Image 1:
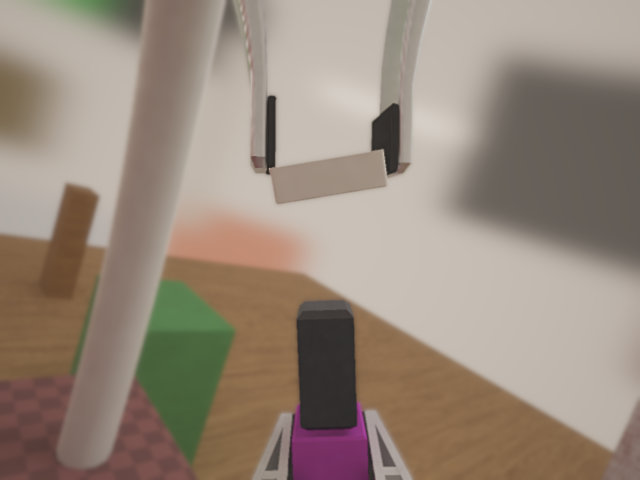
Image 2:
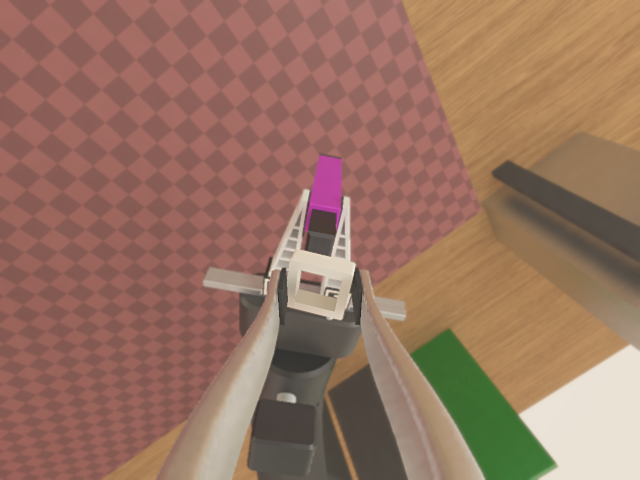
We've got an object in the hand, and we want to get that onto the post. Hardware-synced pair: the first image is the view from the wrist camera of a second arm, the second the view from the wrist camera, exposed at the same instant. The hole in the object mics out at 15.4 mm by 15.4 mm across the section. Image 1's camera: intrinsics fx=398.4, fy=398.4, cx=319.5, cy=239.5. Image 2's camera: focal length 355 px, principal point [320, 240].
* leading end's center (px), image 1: [329, 192]
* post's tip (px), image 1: [324, 304]
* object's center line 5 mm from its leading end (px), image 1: [325, 169]
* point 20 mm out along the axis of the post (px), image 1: [321, 214]
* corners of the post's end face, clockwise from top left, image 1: [304, 300], [344, 299], [346, 309], [302, 310]
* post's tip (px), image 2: [319, 246]
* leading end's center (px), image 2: [320, 278]
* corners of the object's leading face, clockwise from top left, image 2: [295, 248], [356, 262], [344, 307], [289, 293]
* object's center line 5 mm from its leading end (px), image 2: [318, 287]
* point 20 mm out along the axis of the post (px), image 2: [316, 272]
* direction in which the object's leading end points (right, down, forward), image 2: [0.20, -0.54, 0.82]
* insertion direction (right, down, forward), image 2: [0.06, -0.48, 0.87]
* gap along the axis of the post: 25 mm
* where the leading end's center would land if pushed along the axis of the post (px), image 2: [323, 245]
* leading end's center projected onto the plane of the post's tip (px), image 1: [333, 303]
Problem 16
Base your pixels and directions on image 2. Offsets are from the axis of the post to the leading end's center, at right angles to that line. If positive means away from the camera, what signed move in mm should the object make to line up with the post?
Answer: +1 mm
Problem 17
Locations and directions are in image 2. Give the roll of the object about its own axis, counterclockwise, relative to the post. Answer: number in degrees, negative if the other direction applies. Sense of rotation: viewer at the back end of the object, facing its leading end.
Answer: 1
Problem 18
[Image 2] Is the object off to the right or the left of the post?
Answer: It's off to the right.
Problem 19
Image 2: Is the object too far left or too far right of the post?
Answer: right
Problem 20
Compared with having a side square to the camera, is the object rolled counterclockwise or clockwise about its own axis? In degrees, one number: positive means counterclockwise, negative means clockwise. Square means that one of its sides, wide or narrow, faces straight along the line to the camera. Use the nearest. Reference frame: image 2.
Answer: 5
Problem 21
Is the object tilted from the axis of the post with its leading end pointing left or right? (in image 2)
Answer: right
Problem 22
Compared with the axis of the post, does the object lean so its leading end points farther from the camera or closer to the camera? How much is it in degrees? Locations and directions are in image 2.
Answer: 5 deg closer
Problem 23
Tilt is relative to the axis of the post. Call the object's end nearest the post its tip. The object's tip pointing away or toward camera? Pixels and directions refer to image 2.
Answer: toward
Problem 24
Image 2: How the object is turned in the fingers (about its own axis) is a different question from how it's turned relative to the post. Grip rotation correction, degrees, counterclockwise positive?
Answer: +8°
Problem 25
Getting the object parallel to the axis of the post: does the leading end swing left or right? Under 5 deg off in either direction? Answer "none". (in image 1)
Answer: left
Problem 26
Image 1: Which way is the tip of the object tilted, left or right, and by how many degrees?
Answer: Right, 7 degrees
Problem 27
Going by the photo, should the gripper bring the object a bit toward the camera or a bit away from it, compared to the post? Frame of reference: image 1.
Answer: A bit toward the camera, 1 mm.
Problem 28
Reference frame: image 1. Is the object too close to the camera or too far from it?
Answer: Too far
